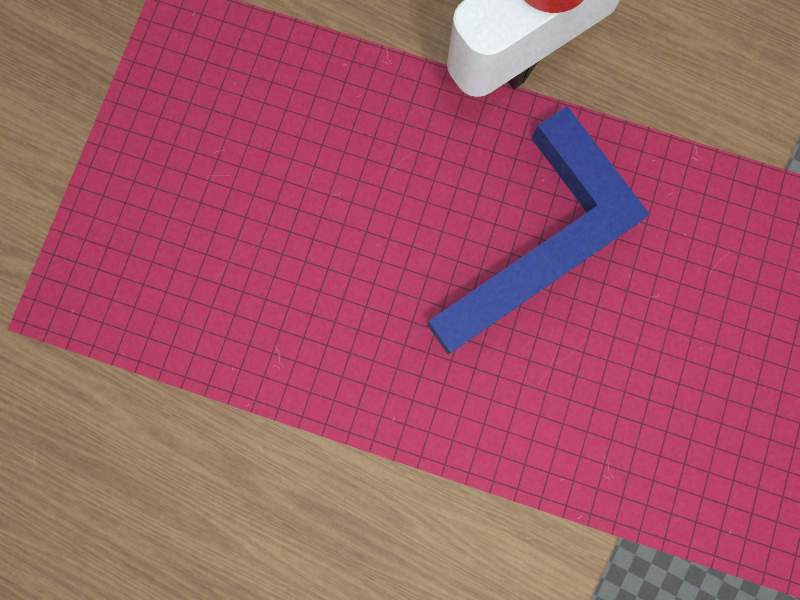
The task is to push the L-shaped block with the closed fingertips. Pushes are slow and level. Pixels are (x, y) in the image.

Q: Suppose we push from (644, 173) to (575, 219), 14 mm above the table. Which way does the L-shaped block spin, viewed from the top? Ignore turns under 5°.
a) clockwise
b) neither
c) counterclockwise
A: b
